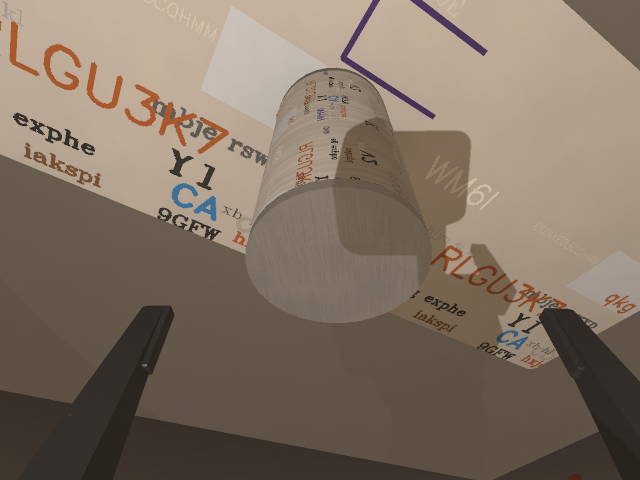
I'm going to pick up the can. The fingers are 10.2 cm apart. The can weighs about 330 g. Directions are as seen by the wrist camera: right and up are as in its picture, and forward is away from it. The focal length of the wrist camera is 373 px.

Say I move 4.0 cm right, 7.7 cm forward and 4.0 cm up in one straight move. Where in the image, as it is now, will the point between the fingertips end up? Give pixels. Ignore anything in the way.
(424, 198)

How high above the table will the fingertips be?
6.7 cm

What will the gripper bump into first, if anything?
The can
